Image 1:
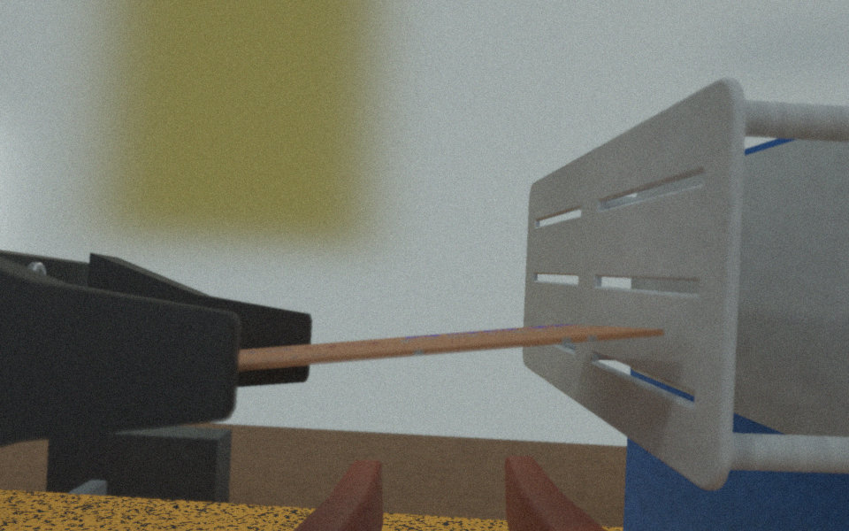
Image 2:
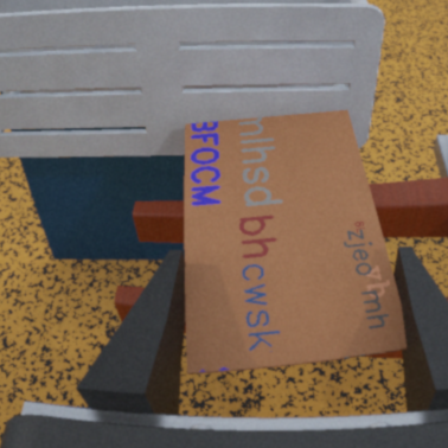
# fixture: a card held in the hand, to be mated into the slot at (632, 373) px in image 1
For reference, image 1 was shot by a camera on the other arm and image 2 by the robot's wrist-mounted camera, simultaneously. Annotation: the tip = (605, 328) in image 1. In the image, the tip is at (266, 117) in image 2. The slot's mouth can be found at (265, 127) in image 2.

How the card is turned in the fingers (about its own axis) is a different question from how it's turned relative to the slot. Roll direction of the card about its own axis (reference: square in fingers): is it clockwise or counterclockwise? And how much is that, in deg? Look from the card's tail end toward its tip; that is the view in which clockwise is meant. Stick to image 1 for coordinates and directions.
Clockwise, 1°
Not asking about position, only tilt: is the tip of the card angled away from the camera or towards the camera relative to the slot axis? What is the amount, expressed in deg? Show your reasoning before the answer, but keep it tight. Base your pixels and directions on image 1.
If it were straight, the card would be seen about 74° from end-on
It's seen about 72° from end-on
Its tail end leans 74 - 72 = 2° towards the camera, so its tip points away from the camera
=> Away, 2°
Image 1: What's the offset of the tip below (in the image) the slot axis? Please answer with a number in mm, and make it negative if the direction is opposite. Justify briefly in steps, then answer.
Tip at (605, 328), slot at (632, 373)
Gap along the axis ≈ 5.2 mm
Pushed straight in, it lands at (633, 329)
Its miss has a component of 44.2 px up in the image
Scale that way ≈ 5.58 px/mm
Offset = 44.2 / 5.58 = 7.9 mm
=> -7.9
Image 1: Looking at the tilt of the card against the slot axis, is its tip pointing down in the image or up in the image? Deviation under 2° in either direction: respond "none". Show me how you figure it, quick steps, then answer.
Tip at (605, 328)
50 mm back along its center line: (326, 351)
If it were straight, that would be at (326, 317)
The difference has a component of 34.1 px down in the image
At about 5.73 px/mm, that's 34.1 / 5.73 = 6.0 mm
Its tail end leans asin(6.0 / 50) = 7° that way, so its tip points up in the image
=> Up
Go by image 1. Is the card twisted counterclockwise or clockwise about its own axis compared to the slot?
Counterclockwise
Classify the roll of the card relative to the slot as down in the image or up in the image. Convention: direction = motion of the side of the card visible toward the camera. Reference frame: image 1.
Up
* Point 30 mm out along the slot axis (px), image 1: (466, 367)
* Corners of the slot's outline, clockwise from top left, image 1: (591, 351), (692, 392), (691, 406), (591, 361)
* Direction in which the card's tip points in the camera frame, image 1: [0.99, -0.07, 0.09]
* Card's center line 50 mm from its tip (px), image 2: (283, 242)
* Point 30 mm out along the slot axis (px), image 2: (271, 186)
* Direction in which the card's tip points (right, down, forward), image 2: [-0.13, -0.68, 0.72]
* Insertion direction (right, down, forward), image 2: [-0.09, -0.59, 0.80]
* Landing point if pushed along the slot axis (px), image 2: (266, 108)
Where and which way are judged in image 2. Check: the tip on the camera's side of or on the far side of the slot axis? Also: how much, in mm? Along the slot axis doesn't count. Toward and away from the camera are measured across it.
Camera's side, 7.9 mm
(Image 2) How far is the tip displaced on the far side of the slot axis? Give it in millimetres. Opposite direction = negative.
-7.9
